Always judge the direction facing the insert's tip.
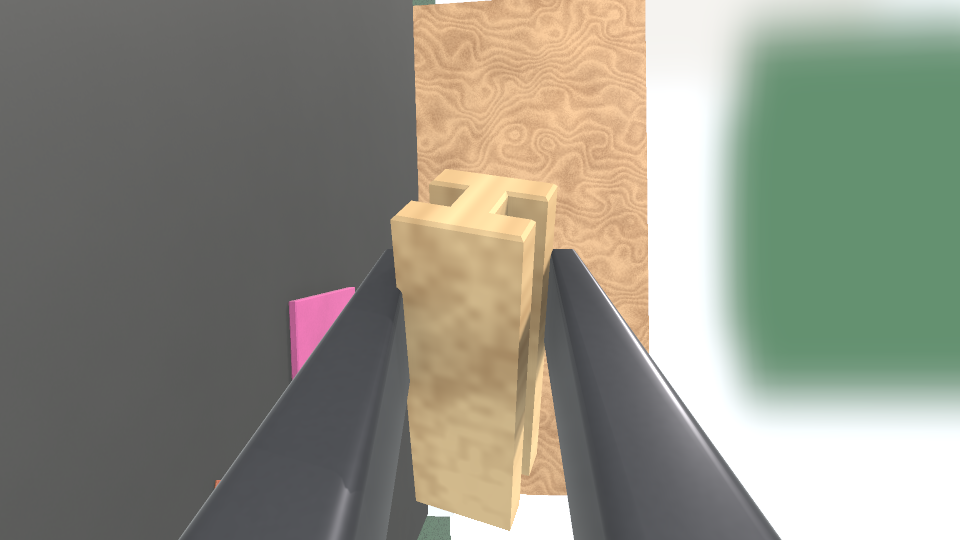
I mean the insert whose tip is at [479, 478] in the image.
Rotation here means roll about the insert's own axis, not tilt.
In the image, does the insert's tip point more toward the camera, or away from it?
away

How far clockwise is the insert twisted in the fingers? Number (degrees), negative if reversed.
-20
